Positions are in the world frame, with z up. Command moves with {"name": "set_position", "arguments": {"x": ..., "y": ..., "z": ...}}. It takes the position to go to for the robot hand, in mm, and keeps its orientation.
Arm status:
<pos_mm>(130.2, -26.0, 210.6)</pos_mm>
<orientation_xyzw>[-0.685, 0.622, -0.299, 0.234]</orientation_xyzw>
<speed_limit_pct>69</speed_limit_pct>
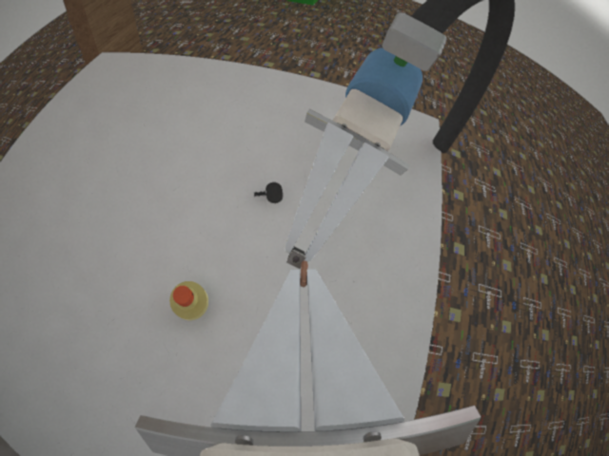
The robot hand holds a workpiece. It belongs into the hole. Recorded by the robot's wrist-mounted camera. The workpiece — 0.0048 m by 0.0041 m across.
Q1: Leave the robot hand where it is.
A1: {"name": "set_position", "arguments": {"x": 130.2, "y": -26.0, "z": 210.6}}
